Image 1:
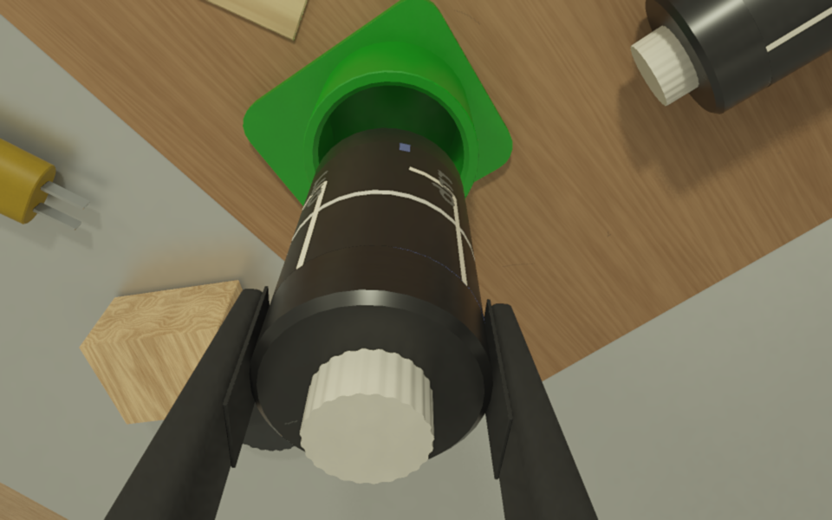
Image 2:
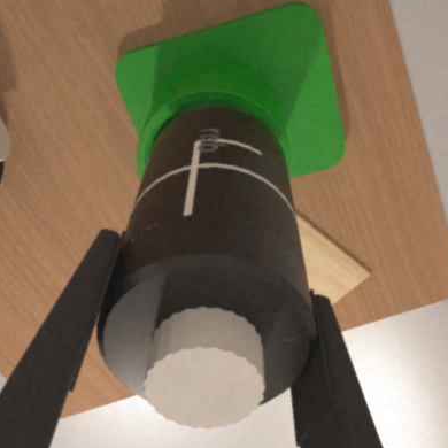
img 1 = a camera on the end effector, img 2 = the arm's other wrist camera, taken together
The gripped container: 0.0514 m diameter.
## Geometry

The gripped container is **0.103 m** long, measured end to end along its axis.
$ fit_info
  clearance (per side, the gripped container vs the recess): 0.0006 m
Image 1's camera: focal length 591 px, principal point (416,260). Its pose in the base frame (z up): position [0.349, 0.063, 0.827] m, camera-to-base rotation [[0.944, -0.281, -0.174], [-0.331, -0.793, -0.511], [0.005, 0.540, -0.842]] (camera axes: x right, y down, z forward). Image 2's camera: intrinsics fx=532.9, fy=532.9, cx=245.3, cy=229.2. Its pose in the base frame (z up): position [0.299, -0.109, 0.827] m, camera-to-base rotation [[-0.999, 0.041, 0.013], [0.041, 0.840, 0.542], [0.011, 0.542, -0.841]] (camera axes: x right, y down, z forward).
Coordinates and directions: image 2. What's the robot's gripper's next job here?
Move the gripped container 1.9 mm to the left and 6.3 mm away from the viewer. Then slide it straight in.
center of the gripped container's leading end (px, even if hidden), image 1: (388,198)
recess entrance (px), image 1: (391,160)
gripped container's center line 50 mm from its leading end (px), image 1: (380,283)
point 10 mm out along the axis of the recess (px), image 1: (390,171)
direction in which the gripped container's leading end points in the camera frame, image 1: [0.00, -0.54, 0.84]
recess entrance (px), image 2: (213,165)
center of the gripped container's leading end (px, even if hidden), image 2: (218,171)
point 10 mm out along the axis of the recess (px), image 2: (212,176)
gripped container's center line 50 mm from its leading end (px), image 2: (213,247)
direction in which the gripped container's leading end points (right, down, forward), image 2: [-0.02, -0.54, 0.84]
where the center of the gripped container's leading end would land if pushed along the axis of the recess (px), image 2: (219,151)
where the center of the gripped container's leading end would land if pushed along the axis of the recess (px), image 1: (389,176)

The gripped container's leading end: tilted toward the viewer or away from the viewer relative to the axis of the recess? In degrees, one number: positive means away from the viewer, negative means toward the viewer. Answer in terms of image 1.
0
